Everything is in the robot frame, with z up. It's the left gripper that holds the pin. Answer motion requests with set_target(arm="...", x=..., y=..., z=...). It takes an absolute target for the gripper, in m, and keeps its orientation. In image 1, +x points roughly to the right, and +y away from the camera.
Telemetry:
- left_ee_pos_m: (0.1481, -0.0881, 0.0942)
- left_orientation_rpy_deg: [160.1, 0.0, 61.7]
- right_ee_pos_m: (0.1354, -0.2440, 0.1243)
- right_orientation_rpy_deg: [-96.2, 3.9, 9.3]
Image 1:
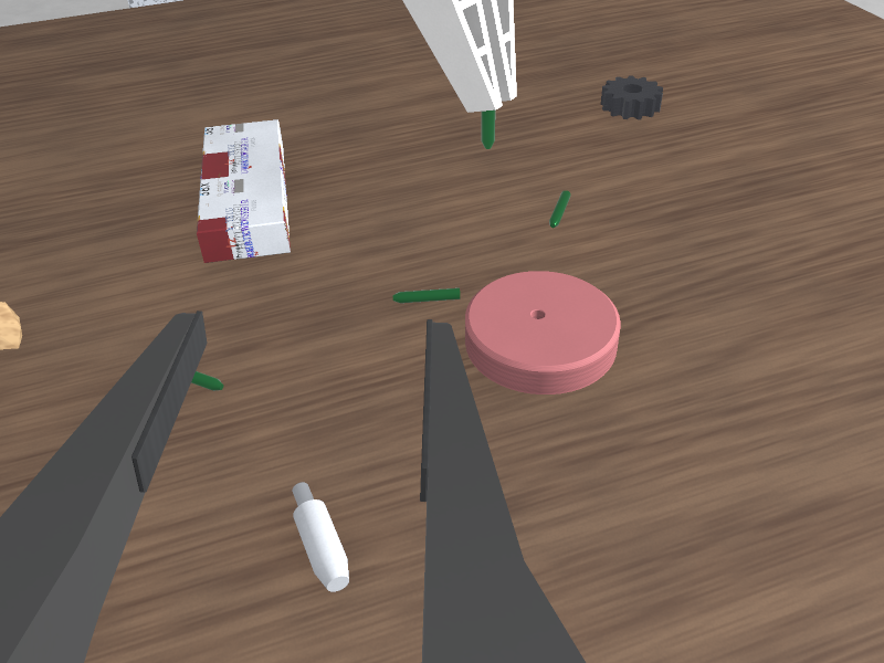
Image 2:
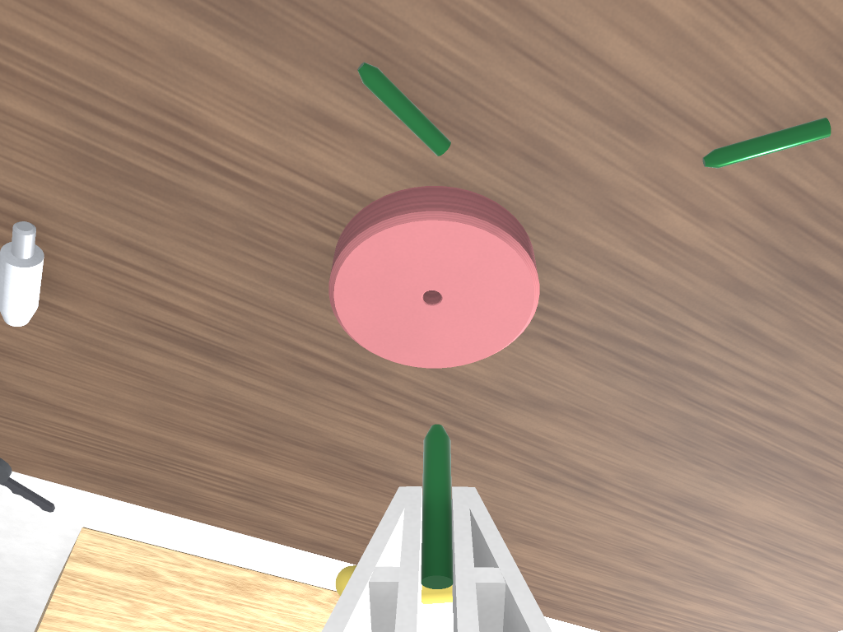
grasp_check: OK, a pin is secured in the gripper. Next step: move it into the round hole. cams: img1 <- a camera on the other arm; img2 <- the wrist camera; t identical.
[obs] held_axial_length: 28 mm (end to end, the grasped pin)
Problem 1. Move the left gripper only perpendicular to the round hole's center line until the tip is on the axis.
set_target(arm="left", x=0.1701, y=-0.1016, z=0.0942)
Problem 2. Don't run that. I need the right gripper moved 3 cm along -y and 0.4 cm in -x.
set_target(arm="right", x=0.1314, y=-0.2740, z=0.1243)
